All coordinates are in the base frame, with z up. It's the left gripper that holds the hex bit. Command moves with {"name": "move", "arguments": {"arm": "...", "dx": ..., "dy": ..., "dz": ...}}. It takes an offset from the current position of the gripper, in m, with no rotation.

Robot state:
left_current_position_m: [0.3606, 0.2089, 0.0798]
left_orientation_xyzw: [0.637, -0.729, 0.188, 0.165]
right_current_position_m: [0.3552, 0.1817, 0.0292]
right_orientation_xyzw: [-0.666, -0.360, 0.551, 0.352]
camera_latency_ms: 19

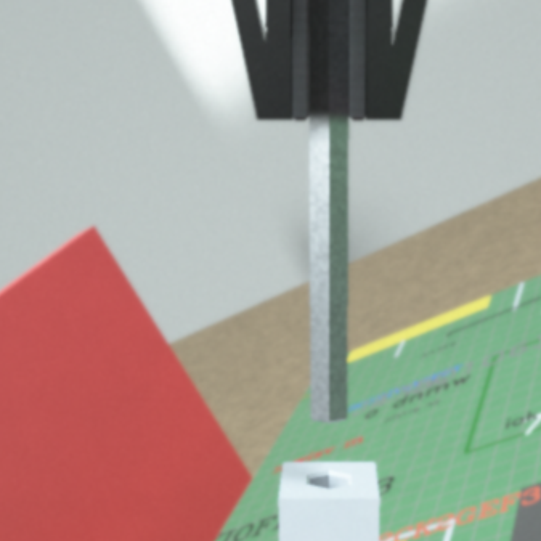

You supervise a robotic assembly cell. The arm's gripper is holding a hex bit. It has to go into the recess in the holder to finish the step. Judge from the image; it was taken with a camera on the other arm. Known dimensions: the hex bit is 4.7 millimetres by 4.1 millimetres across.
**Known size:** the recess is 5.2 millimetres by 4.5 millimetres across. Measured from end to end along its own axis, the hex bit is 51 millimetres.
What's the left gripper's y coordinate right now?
0.2089 m
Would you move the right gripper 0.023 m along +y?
{"name": "move", "arguments": {"arm": "right", "dx": 0.0000, "dy": 0.0230, "dz": 0.0000}}
